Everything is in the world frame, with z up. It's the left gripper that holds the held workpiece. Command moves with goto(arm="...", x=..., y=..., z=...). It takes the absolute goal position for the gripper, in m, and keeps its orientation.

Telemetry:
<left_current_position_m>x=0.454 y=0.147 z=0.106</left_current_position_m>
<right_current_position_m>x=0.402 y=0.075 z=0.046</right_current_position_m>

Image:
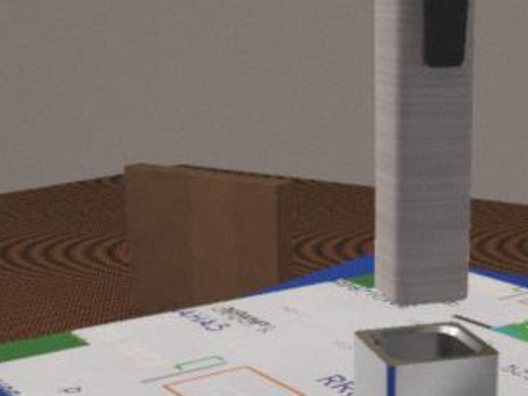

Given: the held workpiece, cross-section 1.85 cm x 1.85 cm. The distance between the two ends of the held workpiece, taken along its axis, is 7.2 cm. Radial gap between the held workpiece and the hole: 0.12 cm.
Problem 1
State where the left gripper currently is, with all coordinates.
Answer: x=0.454 y=0.147 z=0.106
